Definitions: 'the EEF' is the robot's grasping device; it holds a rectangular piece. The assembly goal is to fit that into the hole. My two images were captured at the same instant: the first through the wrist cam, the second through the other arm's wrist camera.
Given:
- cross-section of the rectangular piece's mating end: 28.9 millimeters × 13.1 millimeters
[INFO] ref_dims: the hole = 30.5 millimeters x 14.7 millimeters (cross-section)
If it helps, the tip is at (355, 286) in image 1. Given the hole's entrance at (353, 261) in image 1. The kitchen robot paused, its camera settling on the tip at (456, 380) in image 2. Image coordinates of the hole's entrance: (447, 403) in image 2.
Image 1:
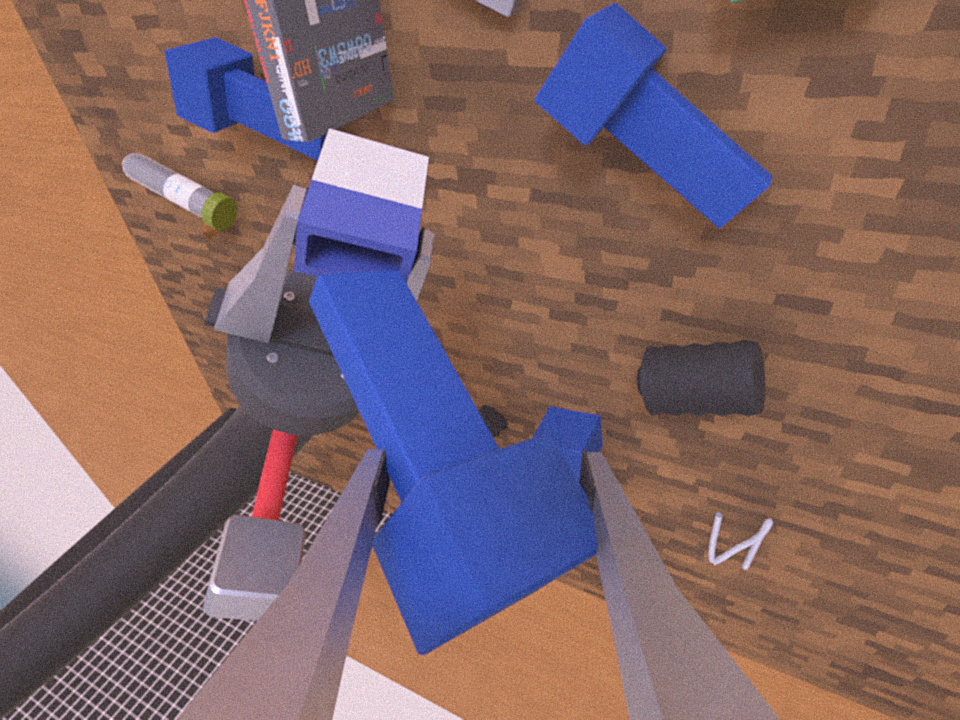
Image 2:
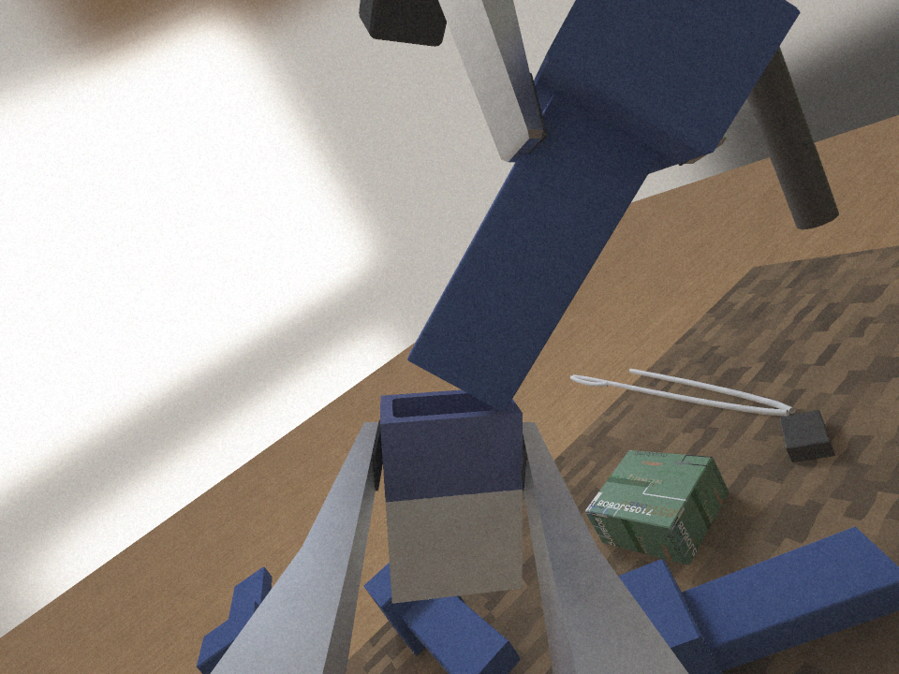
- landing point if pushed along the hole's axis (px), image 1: (359, 269)
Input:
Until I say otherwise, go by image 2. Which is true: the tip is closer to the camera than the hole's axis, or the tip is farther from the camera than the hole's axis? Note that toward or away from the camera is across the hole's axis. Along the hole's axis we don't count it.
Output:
closer
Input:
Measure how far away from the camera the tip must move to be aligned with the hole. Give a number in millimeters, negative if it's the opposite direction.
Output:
2.9
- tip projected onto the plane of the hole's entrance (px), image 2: (457, 407)
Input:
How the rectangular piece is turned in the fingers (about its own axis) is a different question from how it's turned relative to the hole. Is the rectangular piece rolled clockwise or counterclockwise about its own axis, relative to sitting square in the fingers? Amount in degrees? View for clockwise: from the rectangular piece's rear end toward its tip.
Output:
clockwise, 29 degrees
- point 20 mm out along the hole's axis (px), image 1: (343, 305)
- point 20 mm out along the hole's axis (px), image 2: (445, 333)
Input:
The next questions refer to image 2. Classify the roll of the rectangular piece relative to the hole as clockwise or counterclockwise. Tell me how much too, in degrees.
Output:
clockwise, 9 degrees
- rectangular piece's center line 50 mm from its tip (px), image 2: (552, 213)
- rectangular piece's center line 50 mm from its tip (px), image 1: (421, 414)
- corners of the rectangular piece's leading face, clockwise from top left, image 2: (411, 349), (500, 398), (504, 413), (406, 360)
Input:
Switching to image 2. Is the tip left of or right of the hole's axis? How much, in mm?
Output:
right, 2.6 mm
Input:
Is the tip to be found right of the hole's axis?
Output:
yes
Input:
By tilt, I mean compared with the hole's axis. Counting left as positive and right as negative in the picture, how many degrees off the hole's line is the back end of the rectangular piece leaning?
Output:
-31°
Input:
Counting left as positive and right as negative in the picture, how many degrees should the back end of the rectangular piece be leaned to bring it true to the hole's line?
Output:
31°
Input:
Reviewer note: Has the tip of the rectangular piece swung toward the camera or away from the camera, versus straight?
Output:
The tip has swung 2° toward the camera.
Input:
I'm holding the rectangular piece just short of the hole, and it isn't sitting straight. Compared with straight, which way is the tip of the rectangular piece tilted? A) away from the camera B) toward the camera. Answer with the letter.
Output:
B
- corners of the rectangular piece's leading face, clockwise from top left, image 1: (317, 274), (400, 270), (388, 296), (308, 303)
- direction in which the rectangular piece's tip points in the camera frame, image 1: [-0.47, -0.79, 0.39]
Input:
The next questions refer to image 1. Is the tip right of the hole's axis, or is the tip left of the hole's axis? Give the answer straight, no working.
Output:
right
